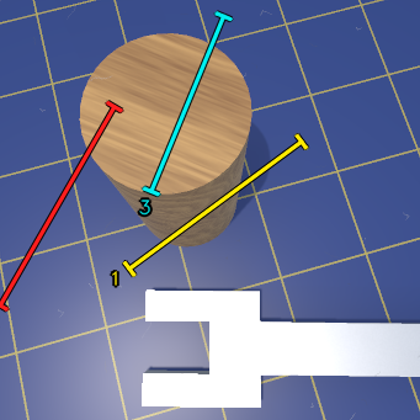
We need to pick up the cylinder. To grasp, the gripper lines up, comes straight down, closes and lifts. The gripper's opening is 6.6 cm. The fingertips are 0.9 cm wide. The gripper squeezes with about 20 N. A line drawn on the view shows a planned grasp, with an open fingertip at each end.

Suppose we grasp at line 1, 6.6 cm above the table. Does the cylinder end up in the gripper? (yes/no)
no
